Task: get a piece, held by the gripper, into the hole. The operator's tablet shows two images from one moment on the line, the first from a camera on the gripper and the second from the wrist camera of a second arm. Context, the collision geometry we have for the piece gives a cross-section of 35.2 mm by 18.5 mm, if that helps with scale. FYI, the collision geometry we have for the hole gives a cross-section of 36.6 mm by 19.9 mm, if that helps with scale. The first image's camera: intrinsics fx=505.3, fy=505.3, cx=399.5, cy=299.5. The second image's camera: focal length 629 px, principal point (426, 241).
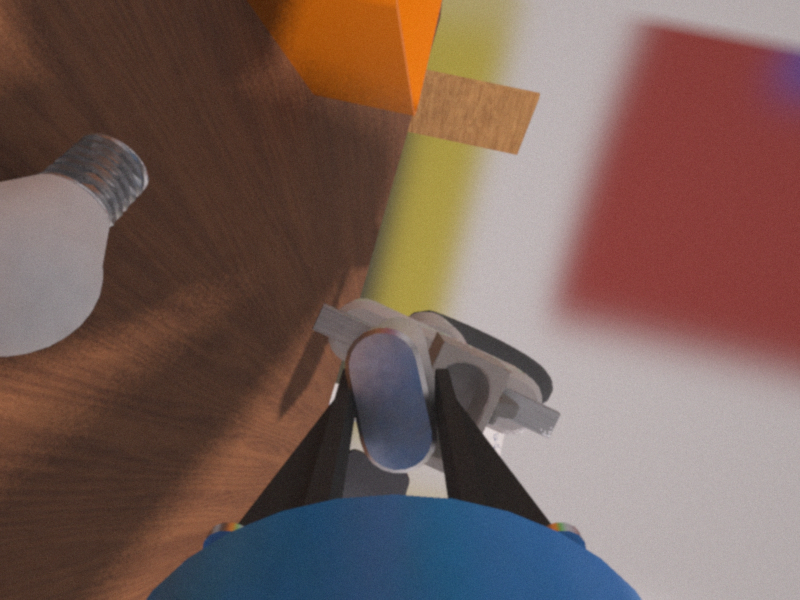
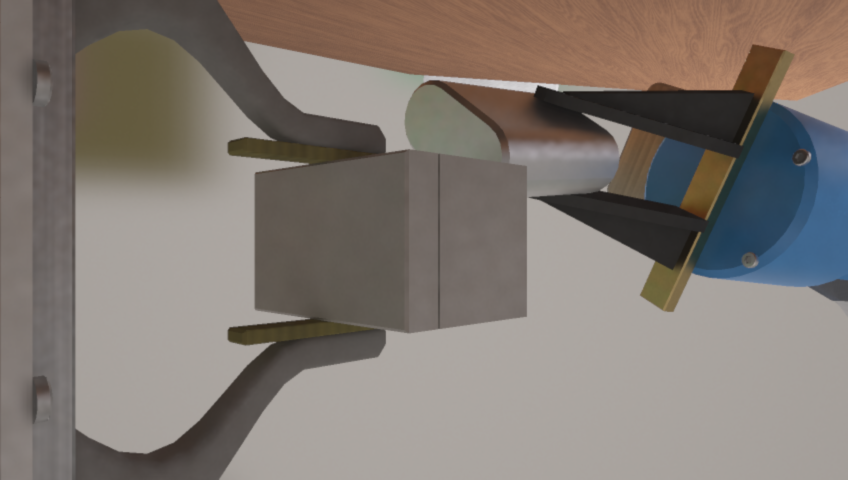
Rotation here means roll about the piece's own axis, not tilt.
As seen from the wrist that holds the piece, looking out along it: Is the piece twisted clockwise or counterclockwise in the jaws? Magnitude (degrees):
Counterclockwise, 13°

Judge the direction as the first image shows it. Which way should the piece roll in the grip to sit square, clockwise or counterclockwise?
Clockwise

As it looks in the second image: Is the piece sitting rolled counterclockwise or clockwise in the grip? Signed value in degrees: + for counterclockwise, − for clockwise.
-13

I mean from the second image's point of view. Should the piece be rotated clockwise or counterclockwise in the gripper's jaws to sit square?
Counterclockwise
